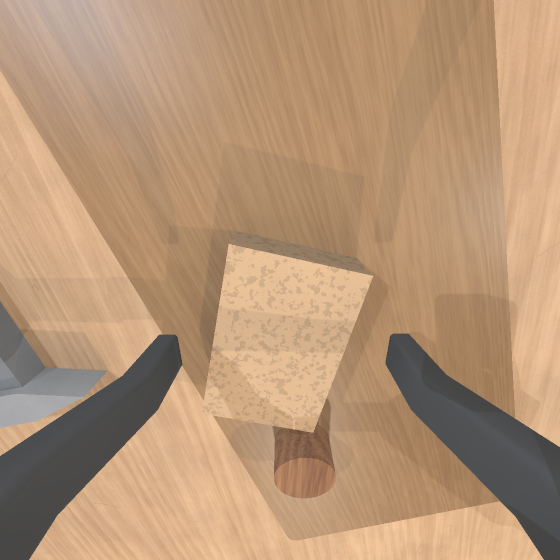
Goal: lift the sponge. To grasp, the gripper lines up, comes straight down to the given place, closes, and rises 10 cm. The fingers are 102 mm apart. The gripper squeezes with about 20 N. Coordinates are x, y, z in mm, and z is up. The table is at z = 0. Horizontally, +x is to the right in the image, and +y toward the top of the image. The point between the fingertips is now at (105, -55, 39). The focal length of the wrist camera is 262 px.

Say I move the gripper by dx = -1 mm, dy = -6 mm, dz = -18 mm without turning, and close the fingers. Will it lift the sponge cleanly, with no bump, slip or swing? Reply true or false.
true

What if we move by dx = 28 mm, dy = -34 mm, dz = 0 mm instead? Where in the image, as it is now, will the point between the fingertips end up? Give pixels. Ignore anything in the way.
(334, 402)

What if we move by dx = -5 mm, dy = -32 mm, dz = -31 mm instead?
(274, 361)
